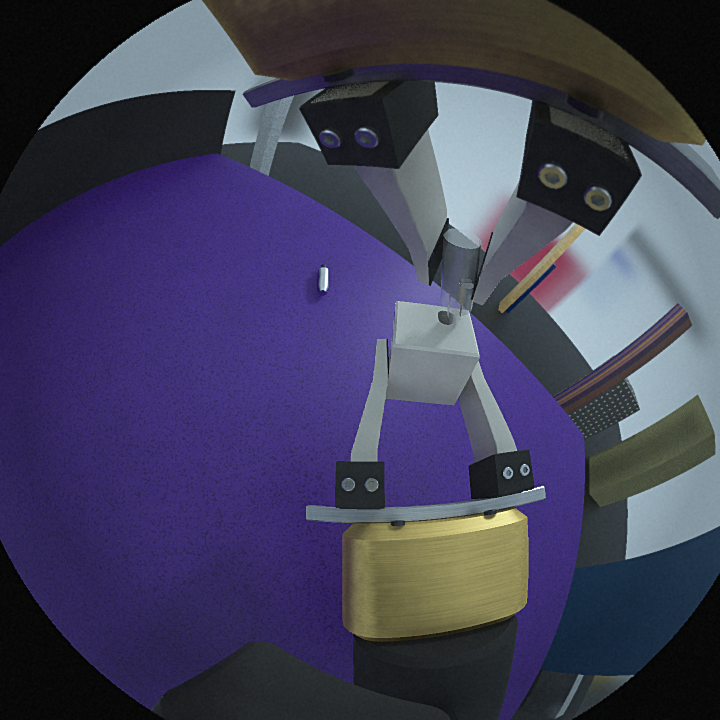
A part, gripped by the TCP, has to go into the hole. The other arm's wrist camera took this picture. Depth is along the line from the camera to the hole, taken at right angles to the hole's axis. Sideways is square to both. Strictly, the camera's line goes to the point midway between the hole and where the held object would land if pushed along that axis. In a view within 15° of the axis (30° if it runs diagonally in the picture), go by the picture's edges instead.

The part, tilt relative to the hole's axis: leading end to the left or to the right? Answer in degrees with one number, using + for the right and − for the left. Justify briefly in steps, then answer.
Leading end at [453, 316]
30 mm back along its center line: [460, 251]
If it were straight, that would be at [472, 253]
The difference has a component of 11.6 px to the left
At about 2.78 px/mm, that's 11.6 / 2.78 = 4.2 mm
Its tail end leans asin(4.2 / 30) = 8° that way, so its leading end points to the right
Answer: 8
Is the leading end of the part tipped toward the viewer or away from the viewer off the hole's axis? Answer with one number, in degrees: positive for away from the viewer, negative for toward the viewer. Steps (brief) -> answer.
If it were straight, the part would be seen about 53° from end-on
It's seen about 54° from end-on
Its tail end leans 54 - 53 = 1° away from the viewer, so its leading end points toward the viewer
Answer: -1
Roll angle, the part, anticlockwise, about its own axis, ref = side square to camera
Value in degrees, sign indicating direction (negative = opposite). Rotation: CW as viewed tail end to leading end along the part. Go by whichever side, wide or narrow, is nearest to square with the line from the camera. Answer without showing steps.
14
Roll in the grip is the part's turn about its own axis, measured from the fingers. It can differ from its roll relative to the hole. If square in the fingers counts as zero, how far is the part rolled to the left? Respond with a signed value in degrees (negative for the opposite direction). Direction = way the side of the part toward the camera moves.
-24
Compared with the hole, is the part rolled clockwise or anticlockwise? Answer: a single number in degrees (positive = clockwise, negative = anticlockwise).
-2
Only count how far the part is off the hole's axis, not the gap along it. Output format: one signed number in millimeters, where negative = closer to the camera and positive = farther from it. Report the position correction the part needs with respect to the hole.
-1.8
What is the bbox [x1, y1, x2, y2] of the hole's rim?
[437, 310, 453, 324]
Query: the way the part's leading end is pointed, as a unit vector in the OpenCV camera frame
[0.11, 0.66, 0.74]
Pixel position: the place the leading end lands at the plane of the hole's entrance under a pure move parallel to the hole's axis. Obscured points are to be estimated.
[453, 317]
